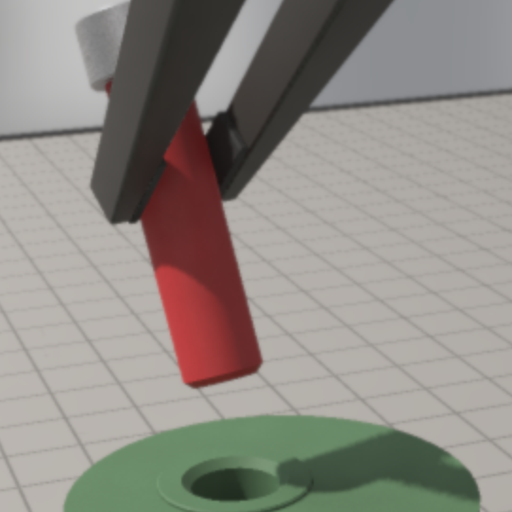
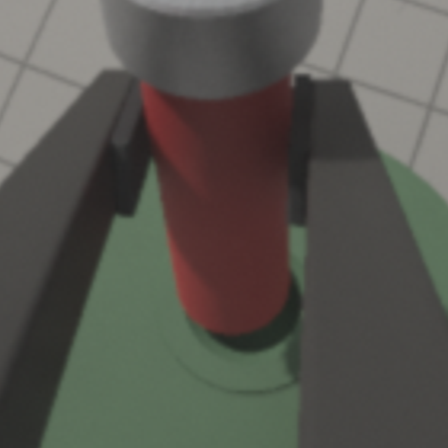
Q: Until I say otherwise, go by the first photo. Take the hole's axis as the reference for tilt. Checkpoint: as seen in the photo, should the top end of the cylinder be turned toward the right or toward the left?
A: right

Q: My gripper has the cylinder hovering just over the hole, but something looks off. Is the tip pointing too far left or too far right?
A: Too far right.

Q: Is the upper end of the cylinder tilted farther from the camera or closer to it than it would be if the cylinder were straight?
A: farther

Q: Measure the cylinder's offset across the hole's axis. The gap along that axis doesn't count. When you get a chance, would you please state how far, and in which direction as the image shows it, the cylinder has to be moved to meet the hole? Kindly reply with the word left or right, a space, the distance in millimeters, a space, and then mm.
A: right 1.0 mm

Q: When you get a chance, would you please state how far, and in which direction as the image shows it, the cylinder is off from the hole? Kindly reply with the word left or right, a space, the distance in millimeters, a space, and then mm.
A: left 1.0 mm

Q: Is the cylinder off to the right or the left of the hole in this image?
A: The left
